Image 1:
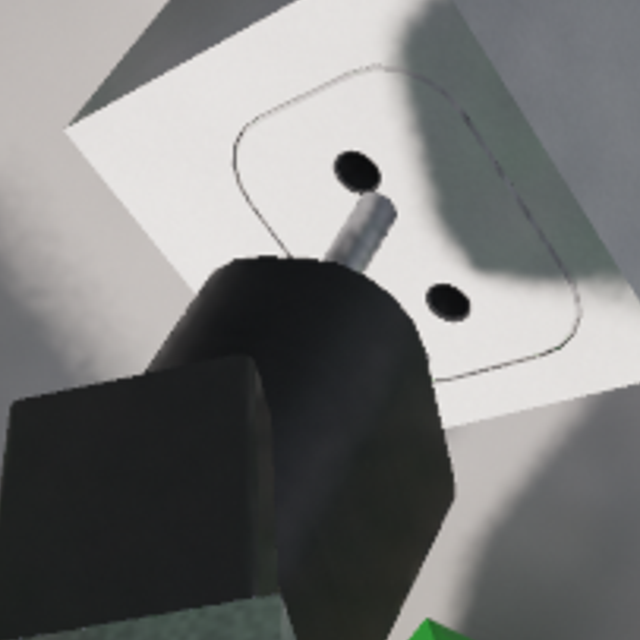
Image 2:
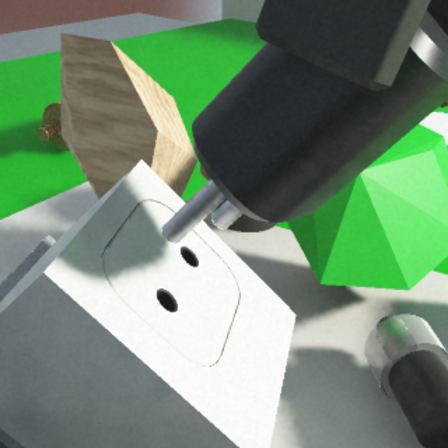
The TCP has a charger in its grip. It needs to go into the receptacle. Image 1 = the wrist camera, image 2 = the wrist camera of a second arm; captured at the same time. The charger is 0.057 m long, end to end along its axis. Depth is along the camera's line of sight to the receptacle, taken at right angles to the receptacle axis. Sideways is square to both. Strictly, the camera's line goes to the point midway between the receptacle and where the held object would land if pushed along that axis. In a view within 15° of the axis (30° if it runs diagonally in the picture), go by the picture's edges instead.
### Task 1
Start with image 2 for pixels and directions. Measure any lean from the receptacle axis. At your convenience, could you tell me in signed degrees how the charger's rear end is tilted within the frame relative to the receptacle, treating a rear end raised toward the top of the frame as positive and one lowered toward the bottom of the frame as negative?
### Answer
+3°
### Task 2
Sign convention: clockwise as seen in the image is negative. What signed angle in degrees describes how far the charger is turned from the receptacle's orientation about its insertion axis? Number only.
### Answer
-23
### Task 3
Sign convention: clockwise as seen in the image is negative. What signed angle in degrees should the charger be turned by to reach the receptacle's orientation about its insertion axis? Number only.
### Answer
23
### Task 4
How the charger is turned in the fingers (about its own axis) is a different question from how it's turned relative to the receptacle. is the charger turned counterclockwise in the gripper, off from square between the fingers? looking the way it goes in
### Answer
yes
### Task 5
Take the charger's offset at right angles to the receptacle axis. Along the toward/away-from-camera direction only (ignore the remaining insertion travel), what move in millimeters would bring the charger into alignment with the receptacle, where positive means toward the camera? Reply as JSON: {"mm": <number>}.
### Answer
{"mm": -3}
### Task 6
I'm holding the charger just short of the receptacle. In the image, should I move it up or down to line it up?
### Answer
down
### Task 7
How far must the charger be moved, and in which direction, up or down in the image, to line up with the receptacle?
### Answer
6 mm down
